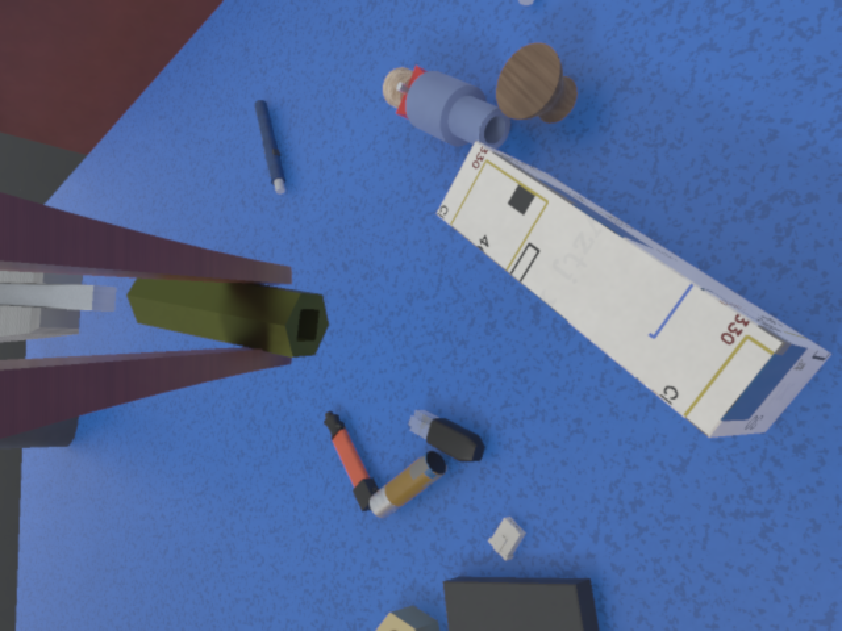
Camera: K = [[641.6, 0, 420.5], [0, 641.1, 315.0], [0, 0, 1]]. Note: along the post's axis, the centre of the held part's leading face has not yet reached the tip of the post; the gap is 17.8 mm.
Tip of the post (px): [104, 298]

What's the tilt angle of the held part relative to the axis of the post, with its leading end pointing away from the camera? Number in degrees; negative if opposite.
-2

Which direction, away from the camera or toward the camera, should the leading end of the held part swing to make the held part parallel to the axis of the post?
Away
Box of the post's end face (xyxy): [91, 284, 116, 311]
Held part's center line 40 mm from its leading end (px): [285, 321]
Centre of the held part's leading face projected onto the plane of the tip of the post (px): [104, 293]

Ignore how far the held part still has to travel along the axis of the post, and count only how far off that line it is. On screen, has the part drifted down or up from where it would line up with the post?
Up

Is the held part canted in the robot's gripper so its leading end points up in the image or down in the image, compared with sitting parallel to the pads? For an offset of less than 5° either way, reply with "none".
Up
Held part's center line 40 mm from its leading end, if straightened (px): [282, 300]

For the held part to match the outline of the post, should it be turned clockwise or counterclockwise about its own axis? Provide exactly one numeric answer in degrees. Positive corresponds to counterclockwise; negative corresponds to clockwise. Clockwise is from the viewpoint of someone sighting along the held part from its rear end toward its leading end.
-3

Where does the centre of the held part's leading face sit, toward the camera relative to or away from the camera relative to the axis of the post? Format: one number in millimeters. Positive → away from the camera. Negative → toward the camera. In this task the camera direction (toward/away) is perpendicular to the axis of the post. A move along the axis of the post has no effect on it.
0.0

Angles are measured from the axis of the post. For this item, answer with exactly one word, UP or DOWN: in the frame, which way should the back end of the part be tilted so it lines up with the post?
UP

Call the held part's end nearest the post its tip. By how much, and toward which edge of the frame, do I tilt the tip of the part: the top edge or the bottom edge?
6° toward the bottom edge
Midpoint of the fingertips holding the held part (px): [282, 315]
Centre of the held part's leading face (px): [152, 295]
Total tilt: 7°
